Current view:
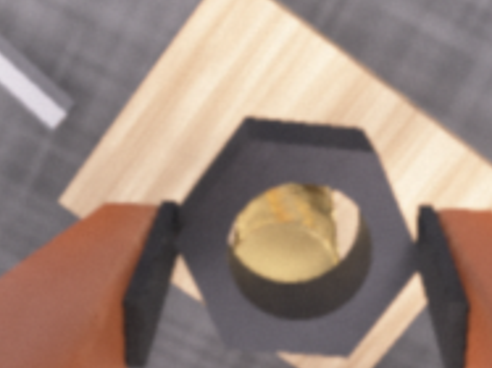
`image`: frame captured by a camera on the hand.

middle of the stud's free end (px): [284, 276]
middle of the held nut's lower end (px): [292, 218]
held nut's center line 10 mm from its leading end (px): [298, 243]
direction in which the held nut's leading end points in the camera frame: [-0.12, -0.28, 0.95]
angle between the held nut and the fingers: 5°
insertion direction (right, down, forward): [-0.04, -0.28, 0.96]
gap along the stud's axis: 9.0 mm
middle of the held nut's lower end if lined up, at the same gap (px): [283, 300]
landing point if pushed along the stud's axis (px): [292, 198]
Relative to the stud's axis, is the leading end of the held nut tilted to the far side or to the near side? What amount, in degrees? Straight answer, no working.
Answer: 0°
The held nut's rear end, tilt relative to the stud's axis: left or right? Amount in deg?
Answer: right, 5°
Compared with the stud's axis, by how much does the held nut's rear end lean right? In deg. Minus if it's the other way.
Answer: 5
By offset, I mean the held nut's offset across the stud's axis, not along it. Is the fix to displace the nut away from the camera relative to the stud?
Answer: Yes
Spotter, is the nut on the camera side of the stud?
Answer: Yes
